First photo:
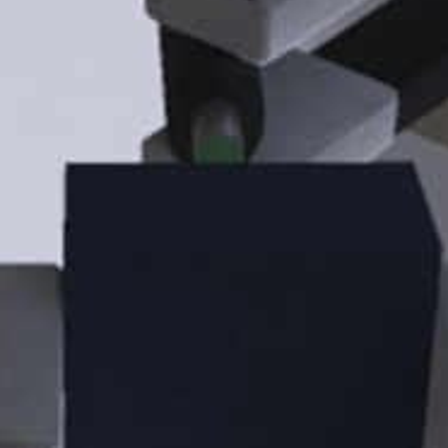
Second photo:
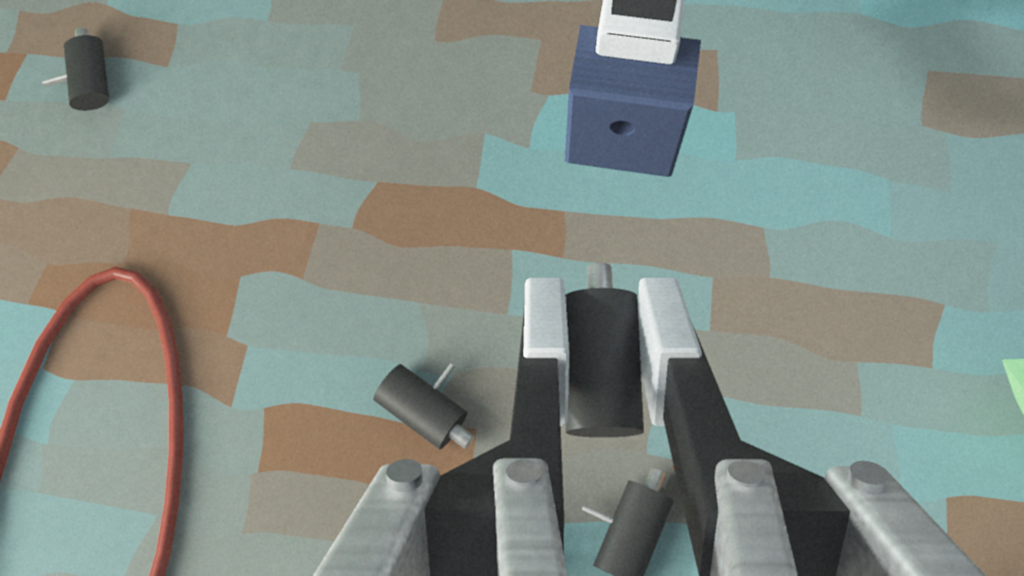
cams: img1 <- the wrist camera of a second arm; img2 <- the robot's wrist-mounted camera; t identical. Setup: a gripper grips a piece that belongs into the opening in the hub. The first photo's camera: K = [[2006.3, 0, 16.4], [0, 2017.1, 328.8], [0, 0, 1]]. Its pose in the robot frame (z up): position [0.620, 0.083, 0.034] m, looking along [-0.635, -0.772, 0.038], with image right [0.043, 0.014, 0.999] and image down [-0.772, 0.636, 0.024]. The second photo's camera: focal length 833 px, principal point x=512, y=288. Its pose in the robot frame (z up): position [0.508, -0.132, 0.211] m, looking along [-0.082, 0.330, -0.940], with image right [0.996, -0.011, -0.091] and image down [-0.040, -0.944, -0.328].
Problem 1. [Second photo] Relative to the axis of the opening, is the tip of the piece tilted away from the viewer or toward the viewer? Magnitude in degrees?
1 degree toward
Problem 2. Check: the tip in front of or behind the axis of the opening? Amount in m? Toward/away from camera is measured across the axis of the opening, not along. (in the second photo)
0.0033 m behind
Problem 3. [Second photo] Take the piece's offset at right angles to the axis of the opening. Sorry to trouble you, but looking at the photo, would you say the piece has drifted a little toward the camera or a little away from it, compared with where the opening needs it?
away
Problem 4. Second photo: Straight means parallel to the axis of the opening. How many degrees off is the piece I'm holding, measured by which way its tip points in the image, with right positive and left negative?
-9°
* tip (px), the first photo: x=219, y=154
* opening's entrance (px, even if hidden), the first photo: x=279, y=295
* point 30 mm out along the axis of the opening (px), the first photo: x=253, y=148
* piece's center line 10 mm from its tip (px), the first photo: x=212, y=98
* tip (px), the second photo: x=599, y=267
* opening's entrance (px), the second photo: x=622, y=128
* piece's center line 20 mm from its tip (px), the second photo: x=602, y=367
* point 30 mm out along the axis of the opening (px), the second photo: x=602, y=263
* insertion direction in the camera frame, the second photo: [0.17, -0.92, 0.36]
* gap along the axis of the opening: 0.0295 m
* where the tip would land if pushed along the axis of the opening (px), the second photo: x=619, y=136
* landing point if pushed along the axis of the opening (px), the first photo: x=239, y=299
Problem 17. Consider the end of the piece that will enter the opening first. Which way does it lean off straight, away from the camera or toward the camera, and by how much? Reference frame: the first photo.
Away from the camera, 9°
